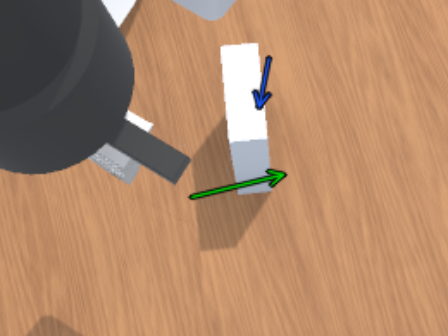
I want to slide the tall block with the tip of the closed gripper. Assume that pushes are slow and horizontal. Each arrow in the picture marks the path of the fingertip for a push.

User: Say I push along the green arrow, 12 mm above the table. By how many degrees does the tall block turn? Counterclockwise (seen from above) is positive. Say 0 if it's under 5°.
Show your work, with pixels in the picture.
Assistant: The push goes from (191, 197) to (283, 174).
In the picture, it goes mostly right.
The center of mass is at (247, 122). Projected to the push's height, it's at (249, 141).
The push's line passes below the center of mass.
Pushing right, below the center of mass, turns it counterclockwise.
Answer: 43
